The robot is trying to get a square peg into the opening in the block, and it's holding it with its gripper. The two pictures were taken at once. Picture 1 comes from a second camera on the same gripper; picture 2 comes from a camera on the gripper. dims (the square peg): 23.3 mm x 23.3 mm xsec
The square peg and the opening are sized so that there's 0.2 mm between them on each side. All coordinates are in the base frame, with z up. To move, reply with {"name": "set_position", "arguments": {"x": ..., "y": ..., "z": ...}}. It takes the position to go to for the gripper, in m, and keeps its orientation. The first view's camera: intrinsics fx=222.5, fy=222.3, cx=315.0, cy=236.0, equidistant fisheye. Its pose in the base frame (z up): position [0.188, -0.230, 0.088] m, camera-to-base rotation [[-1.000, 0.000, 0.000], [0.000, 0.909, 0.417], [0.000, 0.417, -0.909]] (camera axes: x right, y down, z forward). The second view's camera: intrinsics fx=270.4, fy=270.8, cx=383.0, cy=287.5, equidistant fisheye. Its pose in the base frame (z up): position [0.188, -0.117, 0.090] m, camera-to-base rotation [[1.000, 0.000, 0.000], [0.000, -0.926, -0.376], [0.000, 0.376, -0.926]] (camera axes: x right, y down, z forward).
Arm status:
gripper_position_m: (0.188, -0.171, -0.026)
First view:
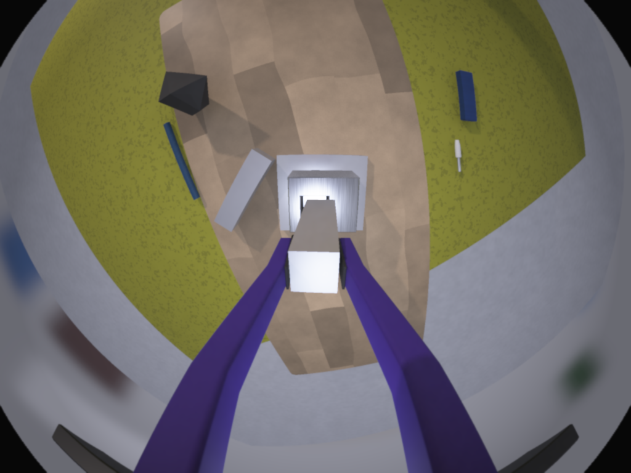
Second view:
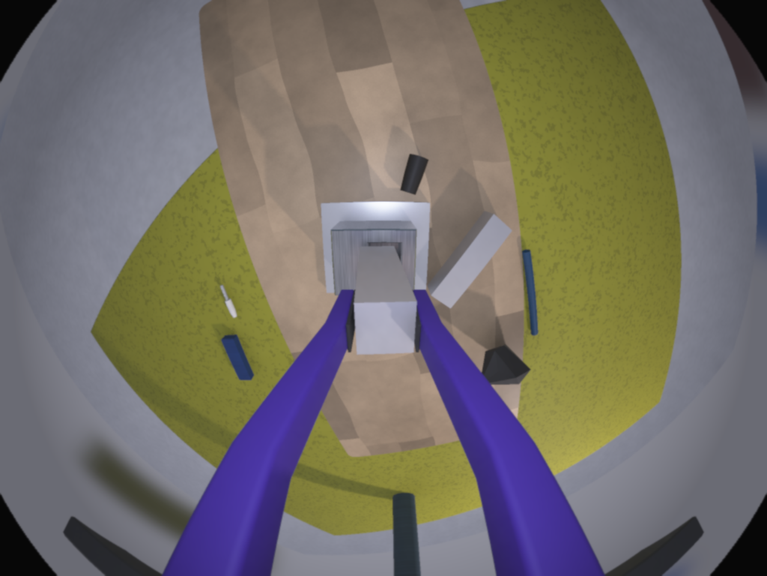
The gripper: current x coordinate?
0.188
